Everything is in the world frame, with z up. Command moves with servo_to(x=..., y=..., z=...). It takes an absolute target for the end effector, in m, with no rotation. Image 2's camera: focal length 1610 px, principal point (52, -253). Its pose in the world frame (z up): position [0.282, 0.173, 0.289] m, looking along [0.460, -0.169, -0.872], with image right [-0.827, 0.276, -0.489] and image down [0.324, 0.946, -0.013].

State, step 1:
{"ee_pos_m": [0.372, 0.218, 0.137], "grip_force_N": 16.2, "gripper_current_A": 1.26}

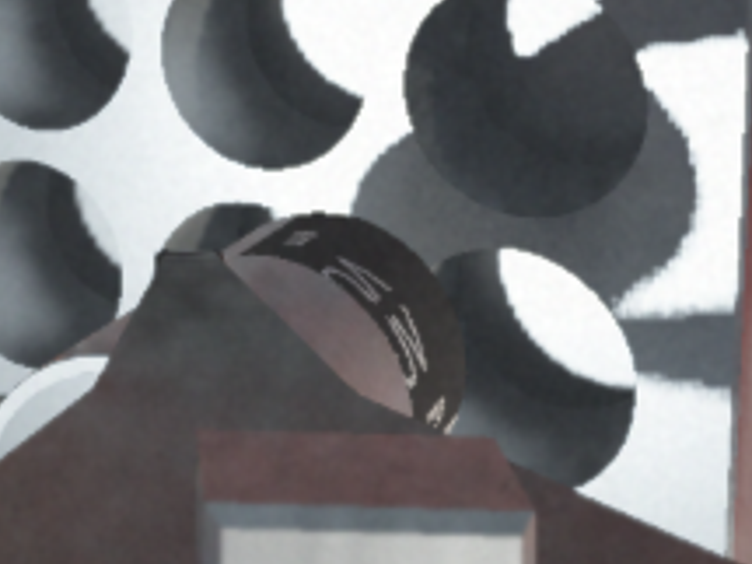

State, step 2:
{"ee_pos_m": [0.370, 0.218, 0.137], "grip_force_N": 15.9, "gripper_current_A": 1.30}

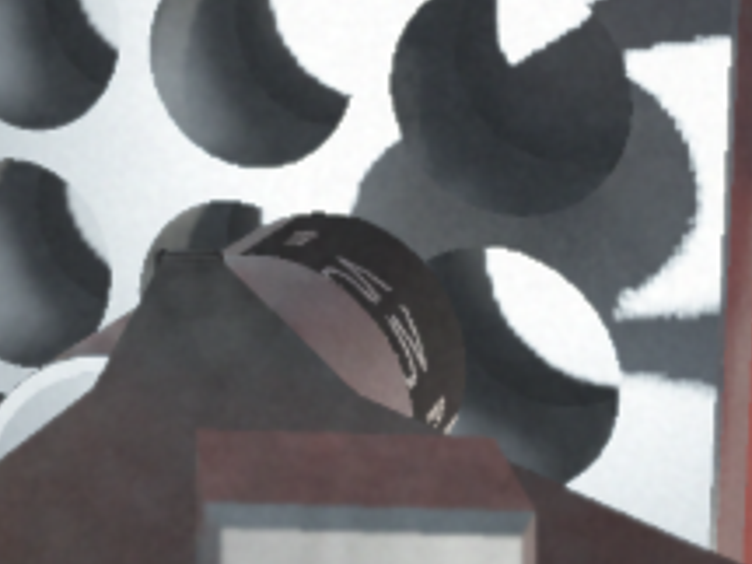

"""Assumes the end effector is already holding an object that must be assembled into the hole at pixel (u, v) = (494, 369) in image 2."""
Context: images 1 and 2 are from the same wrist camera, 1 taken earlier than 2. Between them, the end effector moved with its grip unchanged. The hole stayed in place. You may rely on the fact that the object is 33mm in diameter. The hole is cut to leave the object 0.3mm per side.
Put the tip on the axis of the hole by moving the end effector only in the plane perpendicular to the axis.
servo_to(x=0.362, y=0.233, z=0.137)
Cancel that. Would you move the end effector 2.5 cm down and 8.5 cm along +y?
servo_to(x=0.370, y=0.303, z=0.112)
